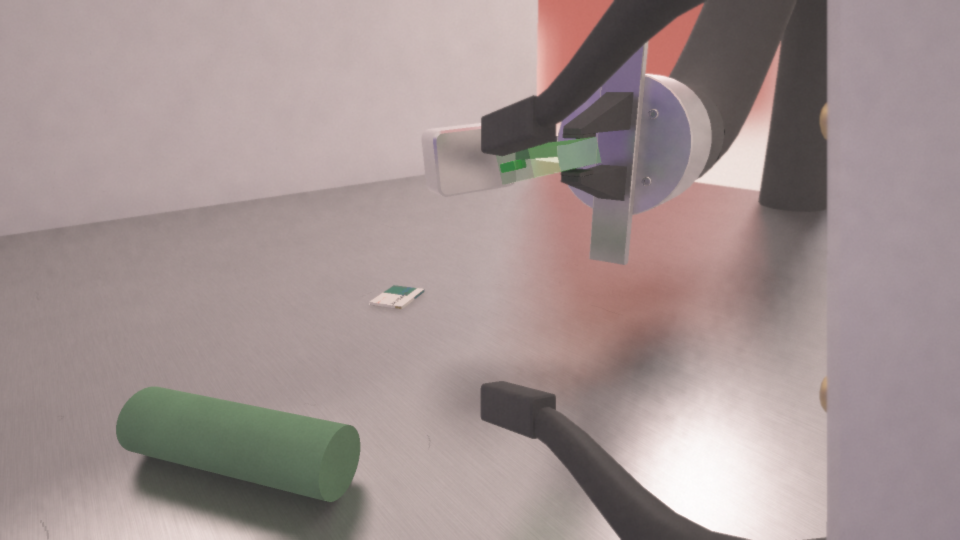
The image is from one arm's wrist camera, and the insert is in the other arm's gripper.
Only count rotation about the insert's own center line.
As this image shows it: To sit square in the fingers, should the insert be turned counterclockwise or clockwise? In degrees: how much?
Clockwise, 16 degrees
